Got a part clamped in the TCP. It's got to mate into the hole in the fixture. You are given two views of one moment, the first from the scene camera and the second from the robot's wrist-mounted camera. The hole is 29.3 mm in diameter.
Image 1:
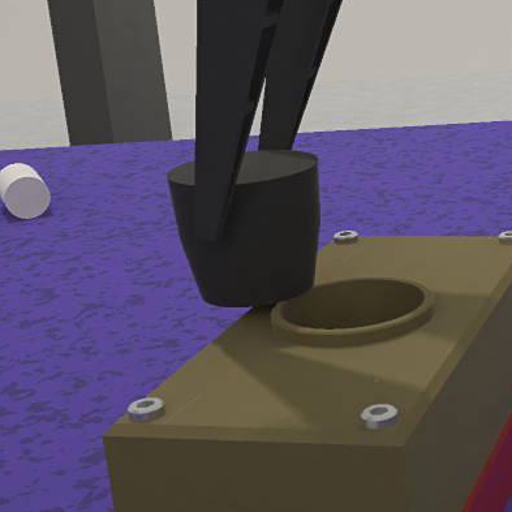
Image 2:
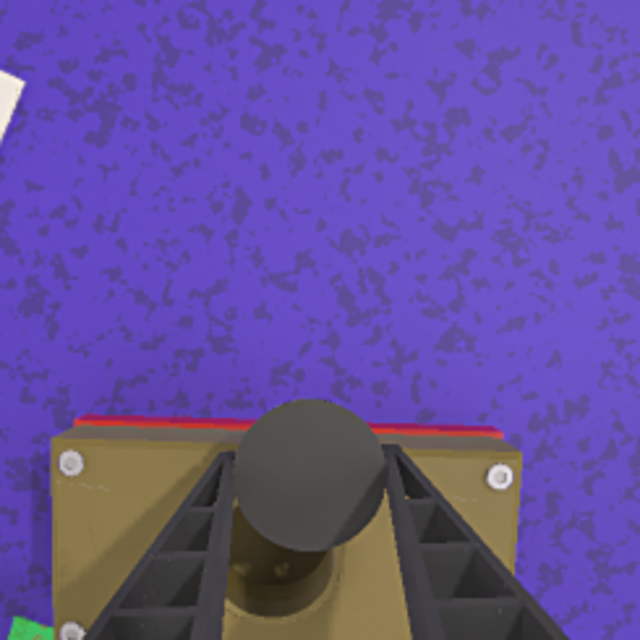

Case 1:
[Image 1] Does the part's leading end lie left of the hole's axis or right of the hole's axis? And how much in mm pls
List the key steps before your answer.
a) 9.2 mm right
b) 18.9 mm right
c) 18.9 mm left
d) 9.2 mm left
Leading end at (258, 288), hole at (352, 303)
Gap along the axis ≈ 0.2 mm
Pushed straight in, it lands at (258, 289)
Its miss has a component of 92.4 px left
Scale that way ≈ 4.9 px/mm
Offset = 92.4 / 4.9 = 18.9 mm
Final answer: c
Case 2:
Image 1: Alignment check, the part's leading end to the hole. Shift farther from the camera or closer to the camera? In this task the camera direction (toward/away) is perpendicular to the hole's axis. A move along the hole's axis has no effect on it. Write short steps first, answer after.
Image 1: leading end at (258, 288), hole at (352, 303)
Image 2: leading end at (308, 456), hole at (271, 557)
Let g be the gap along the axis, d the offset away from image 1's camera, and s the offset to the right in image 1
s ≈ -18.9 mm
In image 1 it looks 5.4 mm out along the axis: 0.94 g + 0.33 d + 0.01 s = 5.4
In image 2 it looks 5.4 mm across the axis (right is positive): 0.87 d + 0.49 s = 5.4
Solving: g = 0.0 mm, d = 16.9 mm
Final answer: closer
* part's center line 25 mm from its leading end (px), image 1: (244, 175)
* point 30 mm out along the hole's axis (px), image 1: (338, 160)
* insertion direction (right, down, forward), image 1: [0.05, 0.97, 0.25]
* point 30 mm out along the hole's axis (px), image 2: (266, 595)
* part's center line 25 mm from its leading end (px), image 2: (309, 474)
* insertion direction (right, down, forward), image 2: [0.06, -0.16, 0.99]
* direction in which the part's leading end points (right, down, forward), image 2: [0.06, -0.16, 0.99]
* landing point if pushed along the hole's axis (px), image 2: (308, 456)
